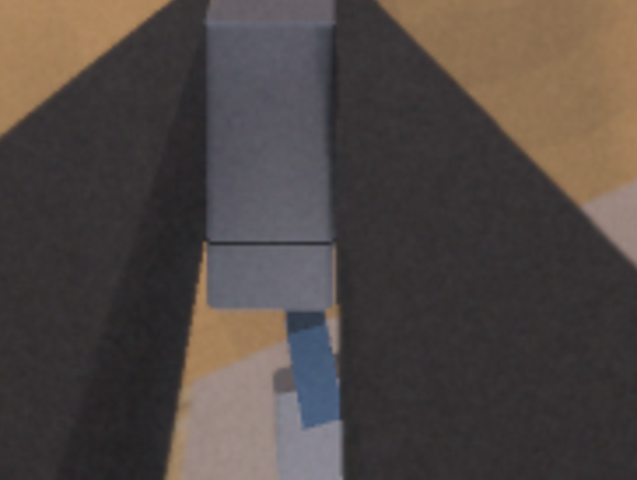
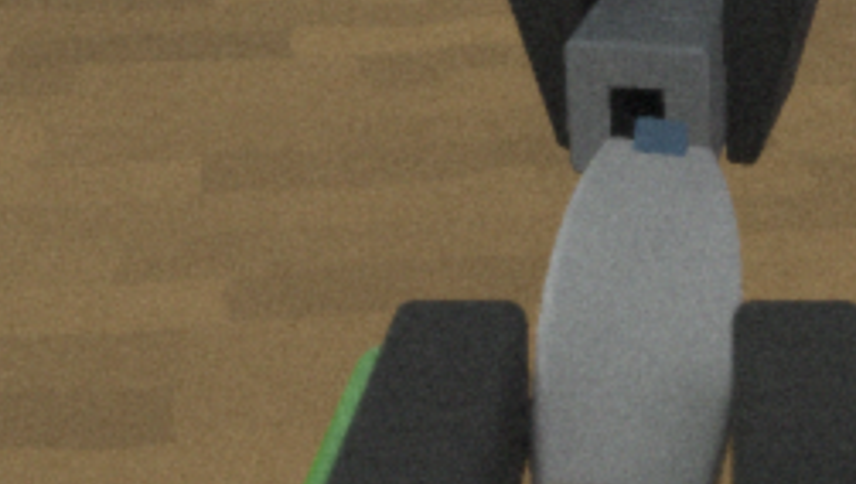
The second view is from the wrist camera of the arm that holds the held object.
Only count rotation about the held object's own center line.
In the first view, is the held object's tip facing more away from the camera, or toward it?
Toward
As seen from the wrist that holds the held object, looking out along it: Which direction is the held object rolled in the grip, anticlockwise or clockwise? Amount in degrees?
Clockwise, 7 degrees
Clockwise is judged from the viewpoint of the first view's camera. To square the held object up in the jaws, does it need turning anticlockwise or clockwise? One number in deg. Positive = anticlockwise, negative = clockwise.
-7
